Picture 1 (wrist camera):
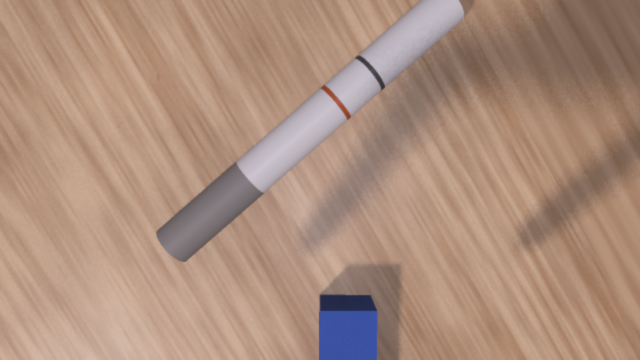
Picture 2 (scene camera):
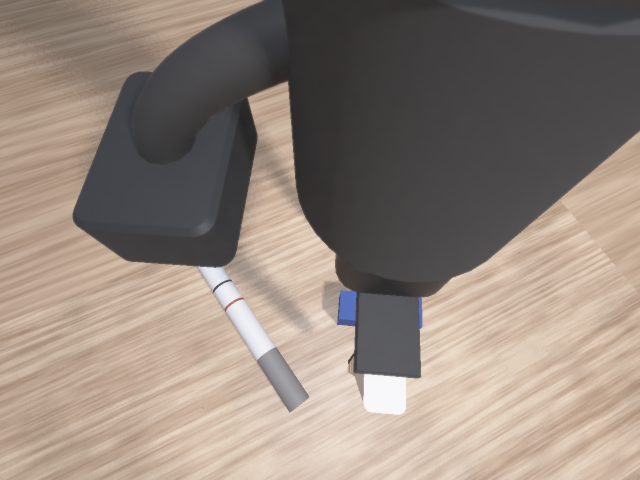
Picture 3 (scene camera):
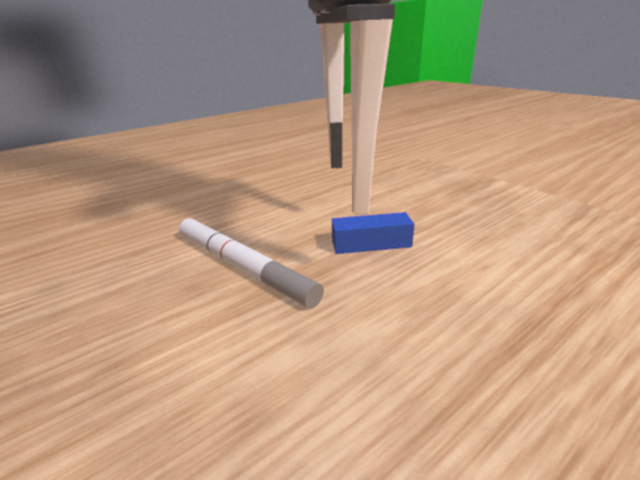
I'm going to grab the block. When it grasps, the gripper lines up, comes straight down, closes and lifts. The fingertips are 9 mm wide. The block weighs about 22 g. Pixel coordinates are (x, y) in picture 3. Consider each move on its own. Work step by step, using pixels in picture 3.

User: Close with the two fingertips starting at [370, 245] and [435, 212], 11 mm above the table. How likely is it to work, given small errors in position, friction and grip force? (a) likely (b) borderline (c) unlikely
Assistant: Way in: clear.
The fingers overlap it by 9 mm from their tips.
They meet a corner or a slope.
That's too steep for friction to hold.
Answer: c

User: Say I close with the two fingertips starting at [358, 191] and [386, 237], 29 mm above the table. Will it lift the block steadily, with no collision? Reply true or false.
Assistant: Way in: clear.
Between the pads: nothing. They close 9 mm short of it.
Answer: false

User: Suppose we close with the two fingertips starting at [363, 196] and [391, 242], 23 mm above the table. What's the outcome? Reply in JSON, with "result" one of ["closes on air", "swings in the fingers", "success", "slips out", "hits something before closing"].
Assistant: Way in: clear.
Between the pads: nothing. They close 3 mm short of it.
Answer: {"result": "closes on air"}

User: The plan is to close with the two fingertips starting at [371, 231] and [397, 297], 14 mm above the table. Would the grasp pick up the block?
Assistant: Way in: a finger hits the block at [376, 224].
Answer: No

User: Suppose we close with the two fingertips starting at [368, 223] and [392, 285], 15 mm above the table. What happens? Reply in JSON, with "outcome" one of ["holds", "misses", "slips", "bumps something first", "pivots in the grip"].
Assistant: Way in: a finger hits the block at [373, 218].
Answer: {"outcome": "bumps something first"}
